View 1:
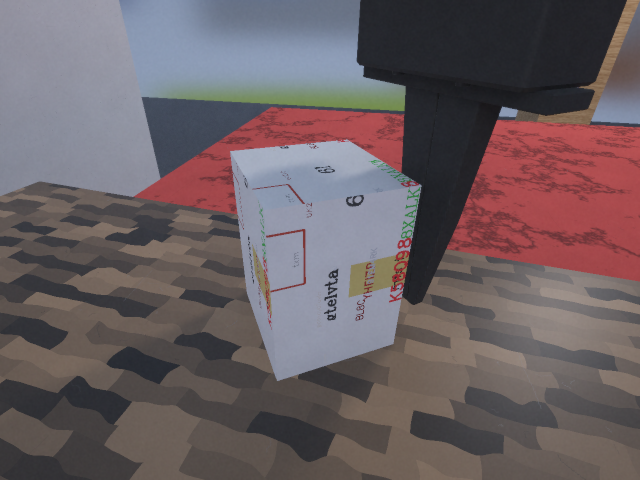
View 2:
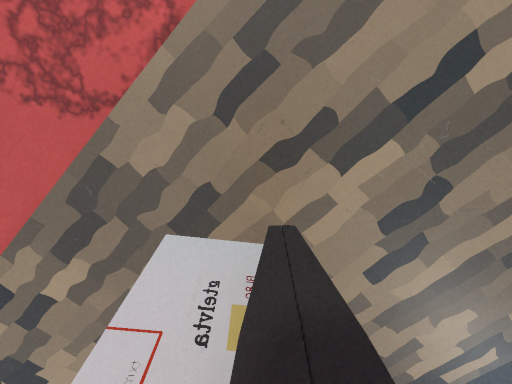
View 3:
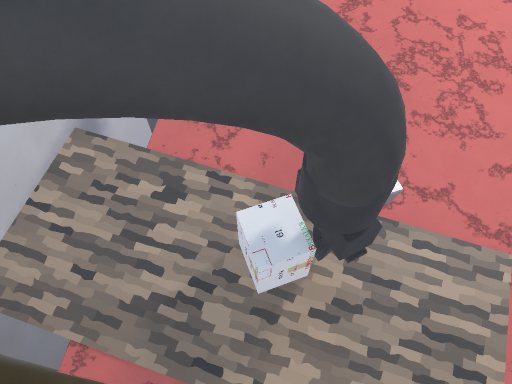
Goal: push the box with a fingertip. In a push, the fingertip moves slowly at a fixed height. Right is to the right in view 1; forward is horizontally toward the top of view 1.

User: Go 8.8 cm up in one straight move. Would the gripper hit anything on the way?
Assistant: No
